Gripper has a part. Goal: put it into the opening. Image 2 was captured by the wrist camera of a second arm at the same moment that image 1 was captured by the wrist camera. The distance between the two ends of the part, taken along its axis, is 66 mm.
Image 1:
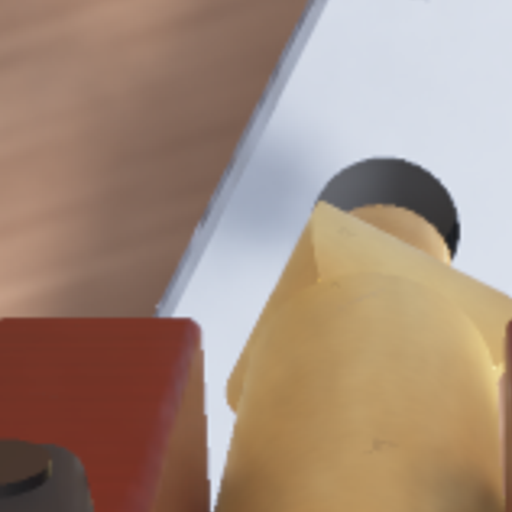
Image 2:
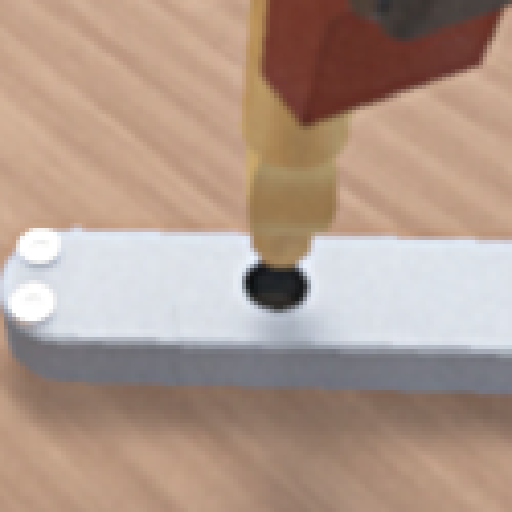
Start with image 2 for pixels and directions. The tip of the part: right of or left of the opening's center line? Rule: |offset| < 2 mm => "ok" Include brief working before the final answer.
Tip at (280, 242), opening at (276, 284)
Gap along the axis ≈ 9.8 mm
Pushed straight in, it lands at (275, 284)
Its miss has a component of 0.4 px left
Scale that way ≈ 6.78 px/mm
Offset = 0.4 / 6.78 = 0.1 mm
=> ok
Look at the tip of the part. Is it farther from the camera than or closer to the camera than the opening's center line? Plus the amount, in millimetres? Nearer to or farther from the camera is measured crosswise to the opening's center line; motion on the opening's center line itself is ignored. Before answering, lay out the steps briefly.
Image 2: tip at (280, 242), opening at (276, 284)
Image 1: tip at (381, 272), opening at (385, 230)
Let g be the gap along the axis, d the offset away from image 2's camera, and s the offset to the right in image 2
s ≈ -0.1 mm
In image 2 it looks 6.0 mm out along the axis: 0.62 g + 0.79 d = 6.0
In image 1 it looks 0.0 mm across the axis (right is positive): 0.86 d - 0.51 s = 0.0
Solving: g = 9.8 mm, d = -0.1 mm
=> 0.1 mm closer
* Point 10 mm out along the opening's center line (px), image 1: (381, 274)
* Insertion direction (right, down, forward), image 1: [0.00, -0.43, 0.90]
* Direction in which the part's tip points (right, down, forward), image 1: [0.00, -0.43, 0.90]
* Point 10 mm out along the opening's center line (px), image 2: (281, 241)
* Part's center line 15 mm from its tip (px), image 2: (289, 171)
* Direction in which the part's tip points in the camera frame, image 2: [-0.01, 0.66, 0.75]
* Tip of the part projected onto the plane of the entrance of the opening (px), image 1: (384, 229)
